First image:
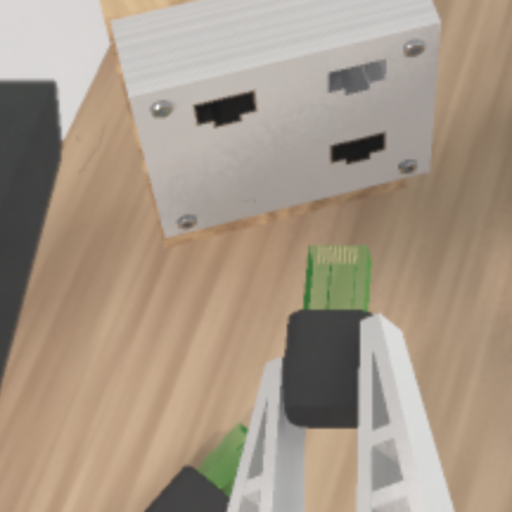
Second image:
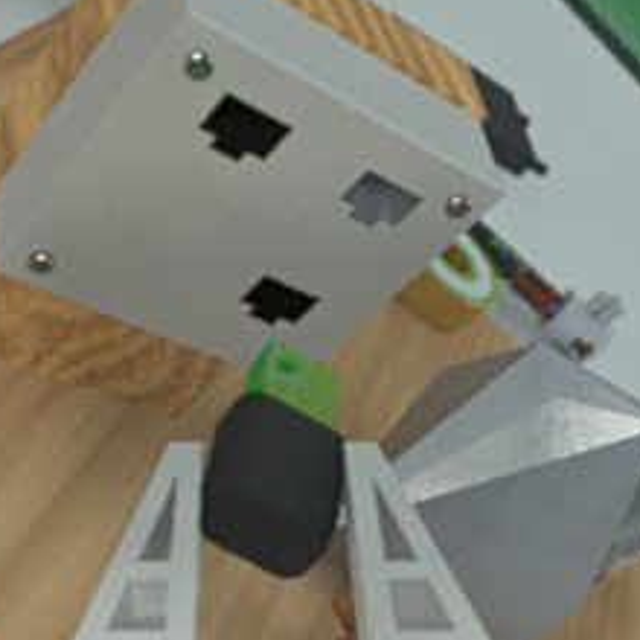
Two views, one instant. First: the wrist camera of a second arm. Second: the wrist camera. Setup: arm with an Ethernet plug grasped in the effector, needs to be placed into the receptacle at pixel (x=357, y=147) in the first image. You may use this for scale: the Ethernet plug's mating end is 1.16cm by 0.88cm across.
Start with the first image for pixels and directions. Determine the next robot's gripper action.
Tilt the Ethernet plug's tail end 19° right and 4° to the far side, pivoting on its tip. Twist it 7° clockwise, as seen from its tail end. Move the Ethernet plug 10 mm right and 14 mm to the far side. Then slide it straight in.

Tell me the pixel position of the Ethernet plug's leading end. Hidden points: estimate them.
(340, 253)

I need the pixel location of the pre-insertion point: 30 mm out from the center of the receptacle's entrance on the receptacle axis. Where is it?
(398, 267)

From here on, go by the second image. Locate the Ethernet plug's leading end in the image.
(295, 370)

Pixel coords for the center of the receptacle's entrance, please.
(279, 299)

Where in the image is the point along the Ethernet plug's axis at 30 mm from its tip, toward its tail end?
(267, 513)

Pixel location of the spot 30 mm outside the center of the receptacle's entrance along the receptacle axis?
(305, 439)

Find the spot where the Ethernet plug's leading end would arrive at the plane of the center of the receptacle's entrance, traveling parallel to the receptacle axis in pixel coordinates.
(268, 226)

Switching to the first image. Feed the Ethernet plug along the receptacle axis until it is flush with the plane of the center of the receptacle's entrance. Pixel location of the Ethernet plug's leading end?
(300, 128)
